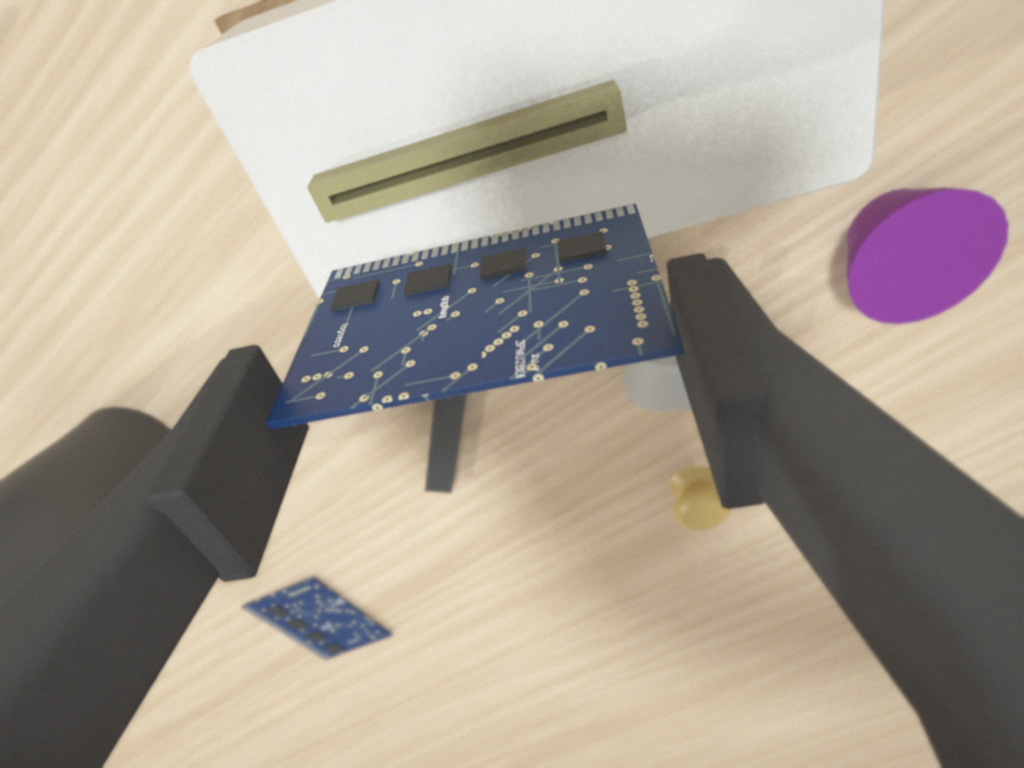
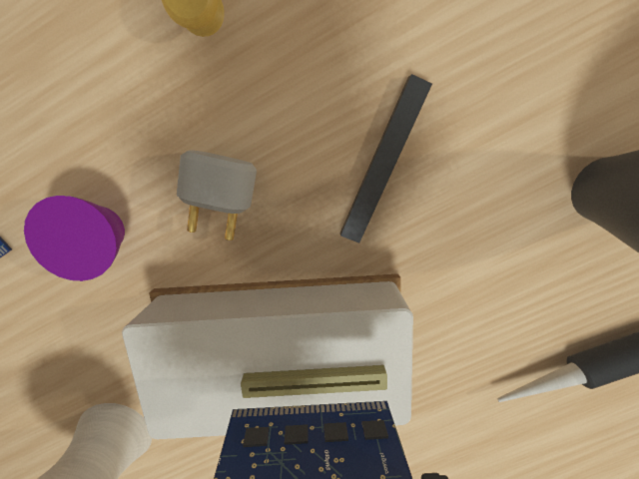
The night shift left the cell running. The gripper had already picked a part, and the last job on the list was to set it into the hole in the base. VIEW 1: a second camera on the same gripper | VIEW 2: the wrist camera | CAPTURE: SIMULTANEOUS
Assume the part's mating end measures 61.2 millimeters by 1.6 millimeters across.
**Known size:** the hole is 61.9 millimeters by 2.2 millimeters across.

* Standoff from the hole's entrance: 21 mm
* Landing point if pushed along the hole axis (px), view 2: (311, 369)
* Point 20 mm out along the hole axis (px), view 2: (313, 422)
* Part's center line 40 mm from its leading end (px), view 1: (467, 369)
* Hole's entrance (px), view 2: (314, 386)
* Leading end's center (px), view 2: (310, 406)
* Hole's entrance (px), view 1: (464, 159)
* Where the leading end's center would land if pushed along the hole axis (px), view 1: (479, 197)
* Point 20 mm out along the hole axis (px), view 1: (461, 198)
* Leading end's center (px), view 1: (479, 241)

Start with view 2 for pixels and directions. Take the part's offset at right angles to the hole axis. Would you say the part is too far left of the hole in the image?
Yes

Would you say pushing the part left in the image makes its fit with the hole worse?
Yes

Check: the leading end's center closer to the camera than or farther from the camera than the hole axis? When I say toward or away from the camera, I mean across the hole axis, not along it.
Closer

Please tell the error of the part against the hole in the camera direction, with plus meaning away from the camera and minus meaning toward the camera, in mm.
-9 mm
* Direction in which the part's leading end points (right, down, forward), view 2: [-0.06, -0.26, 0.96]

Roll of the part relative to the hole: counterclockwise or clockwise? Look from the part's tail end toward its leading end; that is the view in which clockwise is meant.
Clockwise

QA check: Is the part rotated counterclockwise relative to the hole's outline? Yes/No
No
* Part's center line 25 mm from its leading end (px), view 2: (312, 469)

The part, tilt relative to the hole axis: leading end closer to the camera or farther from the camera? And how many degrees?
0°

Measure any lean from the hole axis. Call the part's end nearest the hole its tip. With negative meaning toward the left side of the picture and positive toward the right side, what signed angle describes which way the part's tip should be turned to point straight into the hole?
+3°

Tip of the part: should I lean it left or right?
Right.
